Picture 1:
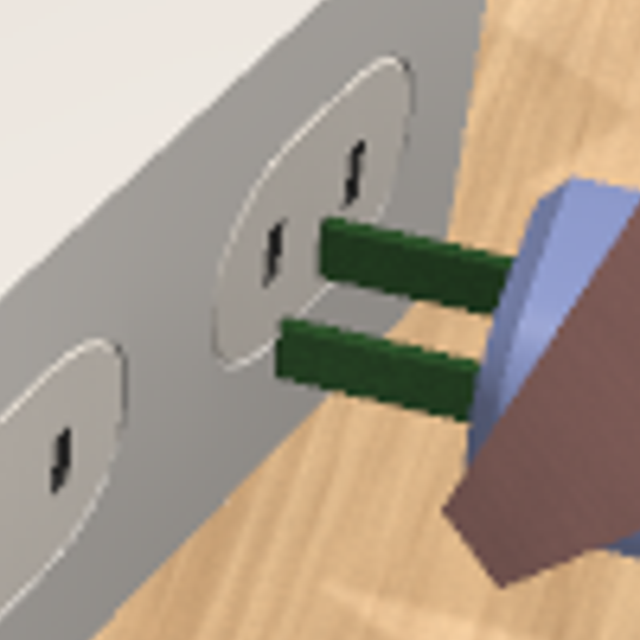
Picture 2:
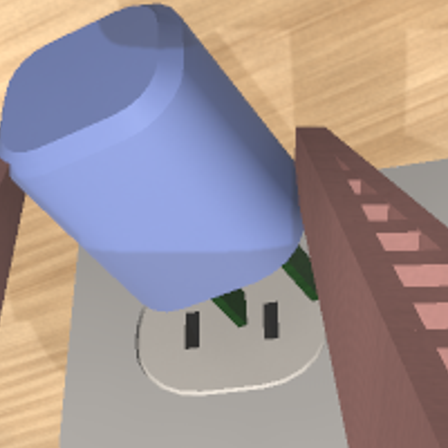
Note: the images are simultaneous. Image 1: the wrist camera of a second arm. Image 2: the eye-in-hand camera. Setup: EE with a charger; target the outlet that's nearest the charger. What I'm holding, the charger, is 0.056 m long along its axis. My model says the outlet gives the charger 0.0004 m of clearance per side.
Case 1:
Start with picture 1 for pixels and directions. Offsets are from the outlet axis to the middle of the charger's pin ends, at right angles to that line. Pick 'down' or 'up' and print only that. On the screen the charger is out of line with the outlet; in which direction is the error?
down

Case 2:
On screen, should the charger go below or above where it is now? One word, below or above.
above

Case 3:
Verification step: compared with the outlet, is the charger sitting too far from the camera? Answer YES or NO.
NO

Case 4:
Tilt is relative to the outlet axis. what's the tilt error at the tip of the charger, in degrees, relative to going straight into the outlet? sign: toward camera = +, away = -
+11°

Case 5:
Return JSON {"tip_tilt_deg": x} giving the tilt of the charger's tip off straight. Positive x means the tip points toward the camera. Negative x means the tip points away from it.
{"tip_tilt_deg": 11}

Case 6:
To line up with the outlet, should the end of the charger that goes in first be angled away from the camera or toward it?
away

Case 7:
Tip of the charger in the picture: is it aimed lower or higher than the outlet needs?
lower

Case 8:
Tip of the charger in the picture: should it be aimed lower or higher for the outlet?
higher

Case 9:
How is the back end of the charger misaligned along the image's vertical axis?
Tilted up
